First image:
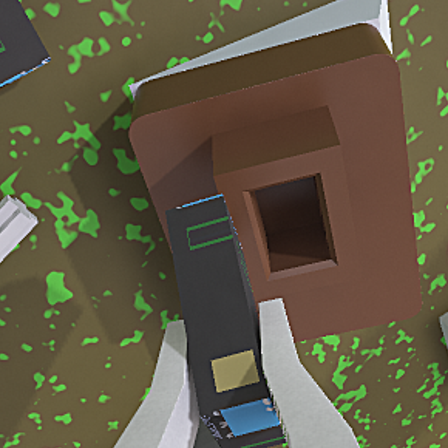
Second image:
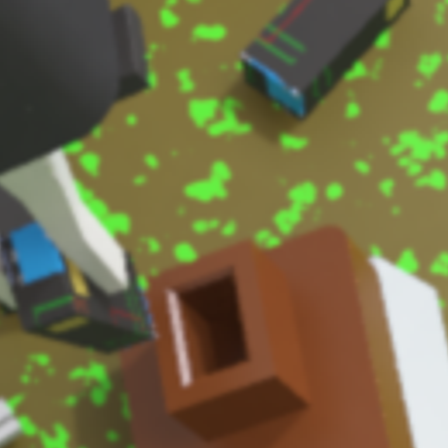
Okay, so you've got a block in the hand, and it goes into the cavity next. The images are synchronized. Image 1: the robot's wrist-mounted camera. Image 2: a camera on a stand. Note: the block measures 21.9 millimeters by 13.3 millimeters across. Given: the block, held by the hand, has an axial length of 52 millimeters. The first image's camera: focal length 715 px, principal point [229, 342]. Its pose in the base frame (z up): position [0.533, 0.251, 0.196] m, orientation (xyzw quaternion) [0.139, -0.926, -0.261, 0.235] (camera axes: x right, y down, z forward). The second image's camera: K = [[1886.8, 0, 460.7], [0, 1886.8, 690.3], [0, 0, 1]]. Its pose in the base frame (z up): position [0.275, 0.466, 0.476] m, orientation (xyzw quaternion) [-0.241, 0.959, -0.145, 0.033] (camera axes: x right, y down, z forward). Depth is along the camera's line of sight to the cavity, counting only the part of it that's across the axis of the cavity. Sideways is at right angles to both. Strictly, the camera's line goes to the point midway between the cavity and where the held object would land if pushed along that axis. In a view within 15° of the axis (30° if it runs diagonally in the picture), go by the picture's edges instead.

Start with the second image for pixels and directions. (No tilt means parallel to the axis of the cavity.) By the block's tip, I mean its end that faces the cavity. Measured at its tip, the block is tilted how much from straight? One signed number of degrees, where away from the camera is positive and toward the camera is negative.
+17°
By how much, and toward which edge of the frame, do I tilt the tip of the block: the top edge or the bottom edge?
7° toward the bottom edge
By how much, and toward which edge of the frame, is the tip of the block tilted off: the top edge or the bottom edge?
7° toward the top edge
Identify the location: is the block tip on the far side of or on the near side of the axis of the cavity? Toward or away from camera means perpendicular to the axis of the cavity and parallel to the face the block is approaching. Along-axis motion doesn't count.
far side
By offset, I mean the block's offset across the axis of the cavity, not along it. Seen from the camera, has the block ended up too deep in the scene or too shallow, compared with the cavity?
Too deep
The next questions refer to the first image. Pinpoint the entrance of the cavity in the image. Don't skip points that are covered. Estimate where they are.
[292, 229]
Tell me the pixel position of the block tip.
[205, 231]
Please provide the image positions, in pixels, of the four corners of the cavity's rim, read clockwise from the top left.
[249, 194], [315, 178], [331, 262], [271, 276]
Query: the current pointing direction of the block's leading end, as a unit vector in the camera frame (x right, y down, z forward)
[-0.17, -0.84, 0.52]
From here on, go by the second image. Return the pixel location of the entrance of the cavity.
[208, 325]
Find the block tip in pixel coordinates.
[120, 304]
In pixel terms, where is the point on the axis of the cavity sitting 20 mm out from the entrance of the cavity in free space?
[170, 292]
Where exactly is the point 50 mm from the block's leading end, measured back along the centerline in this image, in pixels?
[37, 276]
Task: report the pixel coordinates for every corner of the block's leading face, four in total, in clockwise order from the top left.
[85, 271], [130, 255], [154, 337], [109, 352]
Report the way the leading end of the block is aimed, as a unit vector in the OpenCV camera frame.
[0.19, -0.08, 0.98]
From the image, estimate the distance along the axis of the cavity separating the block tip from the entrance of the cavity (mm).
7.4 mm
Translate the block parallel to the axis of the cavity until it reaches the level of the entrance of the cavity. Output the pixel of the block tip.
[134, 316]
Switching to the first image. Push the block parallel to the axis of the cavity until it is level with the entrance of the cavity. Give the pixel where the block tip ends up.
[205, 214]
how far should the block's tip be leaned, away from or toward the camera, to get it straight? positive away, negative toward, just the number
+18°
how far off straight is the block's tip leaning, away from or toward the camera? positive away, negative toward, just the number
-18°
